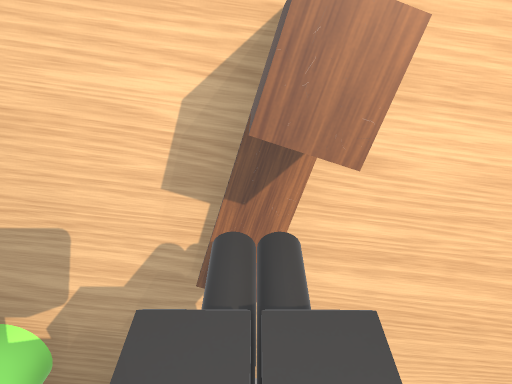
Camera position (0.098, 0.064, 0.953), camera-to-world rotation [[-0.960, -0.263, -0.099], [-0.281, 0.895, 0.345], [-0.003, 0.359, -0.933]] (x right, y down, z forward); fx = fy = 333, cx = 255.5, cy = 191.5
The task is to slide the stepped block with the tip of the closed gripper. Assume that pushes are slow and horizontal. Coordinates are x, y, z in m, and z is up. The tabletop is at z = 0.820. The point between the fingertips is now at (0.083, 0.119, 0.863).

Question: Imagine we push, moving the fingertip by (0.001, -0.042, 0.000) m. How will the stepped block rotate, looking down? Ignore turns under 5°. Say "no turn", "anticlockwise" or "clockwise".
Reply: no turn

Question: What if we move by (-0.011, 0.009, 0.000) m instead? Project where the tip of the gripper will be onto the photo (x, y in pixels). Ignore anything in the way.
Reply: (282, 288)
